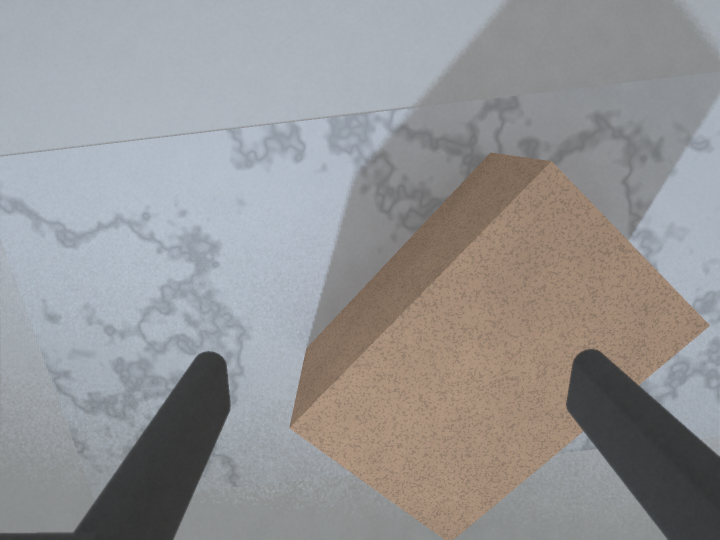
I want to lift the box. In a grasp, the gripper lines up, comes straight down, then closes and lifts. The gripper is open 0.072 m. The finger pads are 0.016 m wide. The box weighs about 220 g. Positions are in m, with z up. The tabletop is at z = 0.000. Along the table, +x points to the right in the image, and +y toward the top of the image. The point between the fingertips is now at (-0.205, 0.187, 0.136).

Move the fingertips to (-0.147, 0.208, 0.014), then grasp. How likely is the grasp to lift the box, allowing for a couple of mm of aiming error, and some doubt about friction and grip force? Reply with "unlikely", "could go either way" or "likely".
unlikely
